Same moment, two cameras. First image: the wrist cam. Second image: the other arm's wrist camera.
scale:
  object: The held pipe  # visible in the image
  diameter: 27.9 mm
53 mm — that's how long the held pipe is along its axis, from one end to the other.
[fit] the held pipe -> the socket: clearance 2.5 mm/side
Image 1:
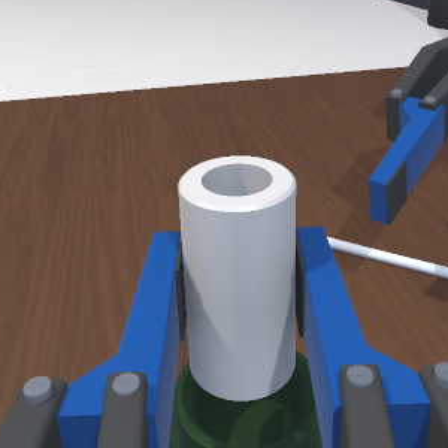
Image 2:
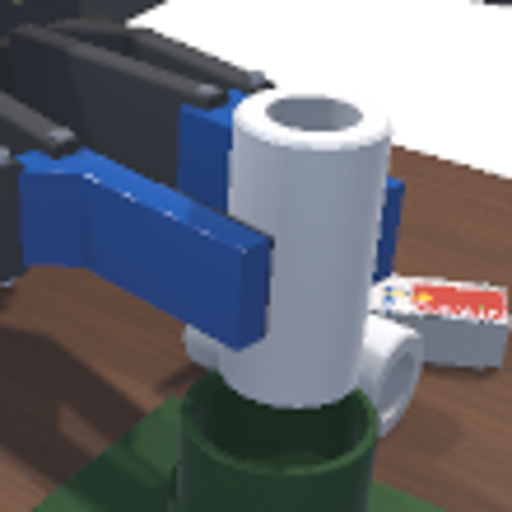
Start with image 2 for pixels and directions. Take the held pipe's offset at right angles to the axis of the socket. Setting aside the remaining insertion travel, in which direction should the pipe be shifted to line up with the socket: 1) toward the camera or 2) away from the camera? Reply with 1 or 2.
1
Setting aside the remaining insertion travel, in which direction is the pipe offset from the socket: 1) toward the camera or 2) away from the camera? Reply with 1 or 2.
2
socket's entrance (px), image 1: (249, 389)
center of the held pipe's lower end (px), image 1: (242, 358)
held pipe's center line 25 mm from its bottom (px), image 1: (240, 278)
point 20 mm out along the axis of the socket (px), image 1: (247, 328)
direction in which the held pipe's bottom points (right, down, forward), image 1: [0.03, 0.95, 0.31]
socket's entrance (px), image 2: (279, 412)
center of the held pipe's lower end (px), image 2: (288, 366)
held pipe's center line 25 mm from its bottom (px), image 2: (299, 254)
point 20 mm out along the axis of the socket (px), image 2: (287, 327)
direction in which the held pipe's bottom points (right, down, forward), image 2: [-0.01, 0.83, 0.56]
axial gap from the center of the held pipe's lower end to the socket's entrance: 10 mm
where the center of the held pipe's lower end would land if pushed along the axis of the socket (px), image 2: (284, 409)
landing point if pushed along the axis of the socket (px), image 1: (243, 389)
